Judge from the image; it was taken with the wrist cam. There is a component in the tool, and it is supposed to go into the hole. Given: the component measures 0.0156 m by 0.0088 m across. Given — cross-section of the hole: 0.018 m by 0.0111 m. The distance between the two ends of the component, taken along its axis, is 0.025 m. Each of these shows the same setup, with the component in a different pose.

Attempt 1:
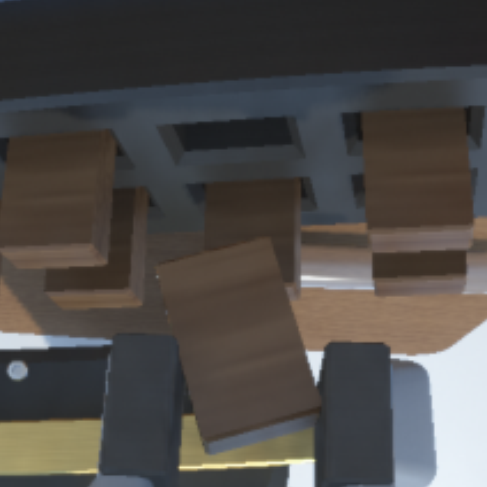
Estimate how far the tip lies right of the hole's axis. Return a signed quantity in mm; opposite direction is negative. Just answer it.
-2.5
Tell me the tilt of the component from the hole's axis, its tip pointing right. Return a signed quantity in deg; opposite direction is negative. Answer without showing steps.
-16
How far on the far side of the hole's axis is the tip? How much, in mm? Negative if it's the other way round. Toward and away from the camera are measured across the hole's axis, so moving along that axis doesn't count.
-11.8
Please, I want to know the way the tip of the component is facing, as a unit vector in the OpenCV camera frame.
[-0.28, -0.88, 0.39]

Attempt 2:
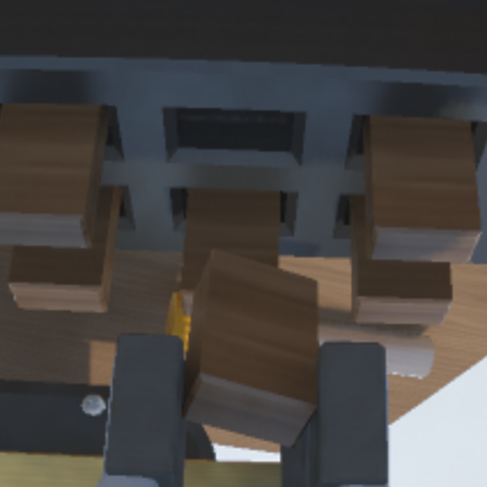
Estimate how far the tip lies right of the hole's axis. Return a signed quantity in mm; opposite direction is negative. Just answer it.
4.2
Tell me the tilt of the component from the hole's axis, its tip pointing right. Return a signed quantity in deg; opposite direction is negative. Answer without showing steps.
1
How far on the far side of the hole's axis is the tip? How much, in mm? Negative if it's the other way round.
2.2
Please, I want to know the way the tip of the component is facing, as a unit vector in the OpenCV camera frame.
[0.03, -0.62, 0.78]

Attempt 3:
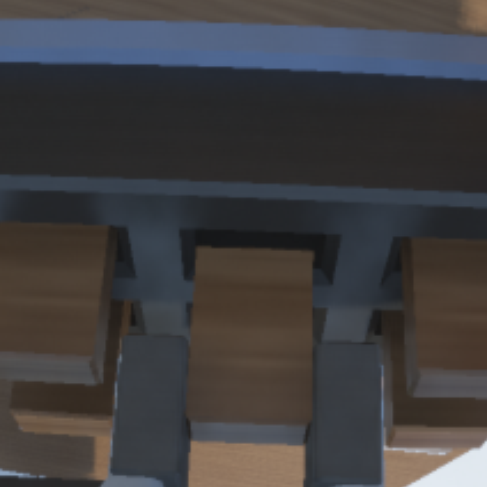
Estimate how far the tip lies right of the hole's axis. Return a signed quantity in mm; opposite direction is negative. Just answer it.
-0.6
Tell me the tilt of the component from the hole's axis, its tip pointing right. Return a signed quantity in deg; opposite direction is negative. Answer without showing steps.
0
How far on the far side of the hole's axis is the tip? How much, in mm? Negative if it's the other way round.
0.5
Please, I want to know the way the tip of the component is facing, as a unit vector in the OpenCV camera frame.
[0.03, -0.86, 0.50]

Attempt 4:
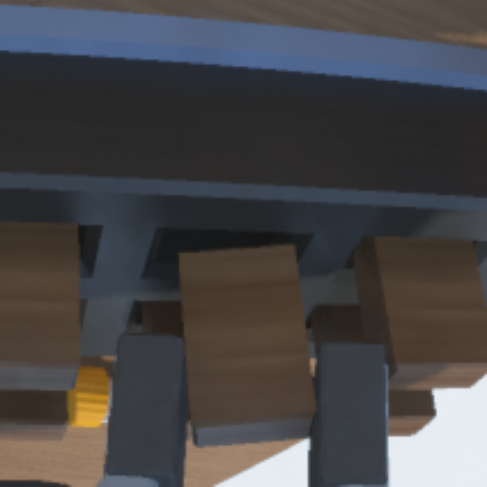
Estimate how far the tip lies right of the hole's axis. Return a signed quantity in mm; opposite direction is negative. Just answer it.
1.4
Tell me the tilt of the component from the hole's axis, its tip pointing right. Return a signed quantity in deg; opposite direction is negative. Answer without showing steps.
0
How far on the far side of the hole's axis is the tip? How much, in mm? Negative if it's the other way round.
1.0
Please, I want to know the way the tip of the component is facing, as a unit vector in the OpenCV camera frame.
[-0.10, -0.86, 0.50]

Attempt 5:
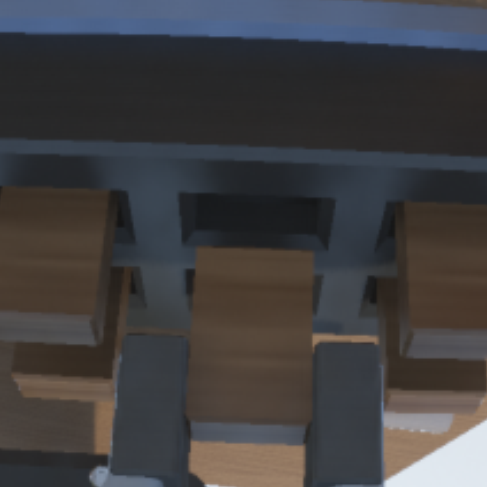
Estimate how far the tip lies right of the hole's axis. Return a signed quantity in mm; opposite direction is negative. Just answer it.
0.0
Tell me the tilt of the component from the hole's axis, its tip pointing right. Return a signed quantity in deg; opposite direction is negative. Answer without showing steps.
0
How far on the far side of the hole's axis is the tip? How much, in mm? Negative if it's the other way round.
0.0
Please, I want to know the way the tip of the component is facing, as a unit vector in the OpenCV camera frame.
[0.03, -0.86, 0.50]

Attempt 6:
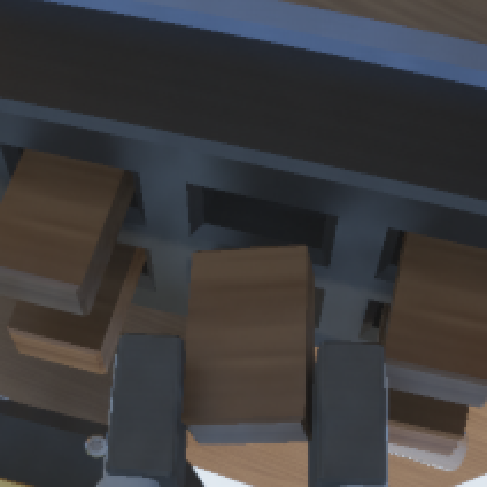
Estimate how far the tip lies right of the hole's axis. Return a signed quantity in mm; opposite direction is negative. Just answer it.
0.6
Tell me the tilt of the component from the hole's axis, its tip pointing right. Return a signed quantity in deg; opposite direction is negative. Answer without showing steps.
-12
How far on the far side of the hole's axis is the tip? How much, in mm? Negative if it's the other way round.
-1.7
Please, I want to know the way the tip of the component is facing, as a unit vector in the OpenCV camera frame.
[0.03, -0.86, 0.50]

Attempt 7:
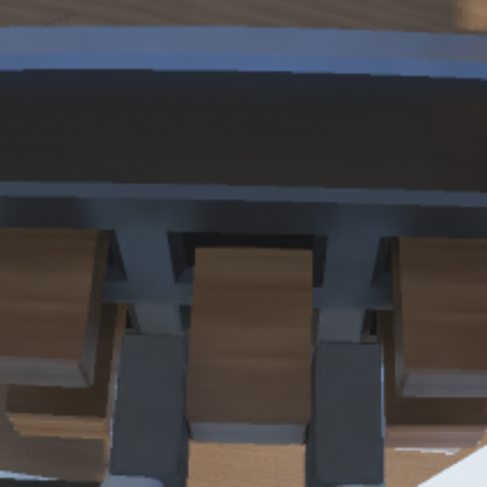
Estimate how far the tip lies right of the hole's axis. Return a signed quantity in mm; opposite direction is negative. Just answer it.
0.9
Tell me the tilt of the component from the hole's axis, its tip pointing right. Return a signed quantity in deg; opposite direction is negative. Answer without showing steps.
0
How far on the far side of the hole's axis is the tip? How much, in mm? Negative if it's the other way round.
-0.2
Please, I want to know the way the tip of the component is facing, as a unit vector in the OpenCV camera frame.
[0.03, -0.86, 0.50]

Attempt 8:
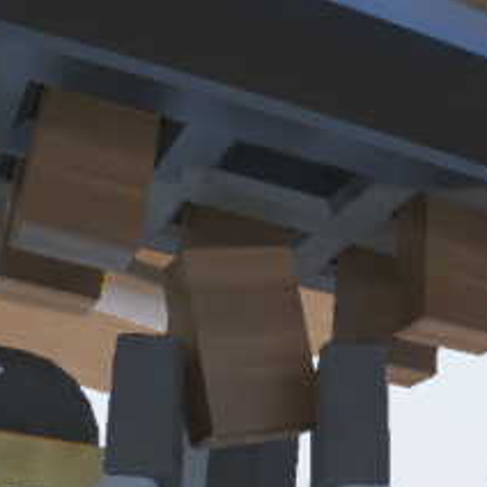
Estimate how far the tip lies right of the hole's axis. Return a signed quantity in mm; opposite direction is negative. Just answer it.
-7.6
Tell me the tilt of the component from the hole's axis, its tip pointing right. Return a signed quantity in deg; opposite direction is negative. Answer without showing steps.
-16
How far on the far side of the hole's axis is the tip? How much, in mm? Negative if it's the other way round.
-1.9
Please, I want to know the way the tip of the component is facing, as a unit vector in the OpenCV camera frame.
[-0.18, -0.94, 0.30]
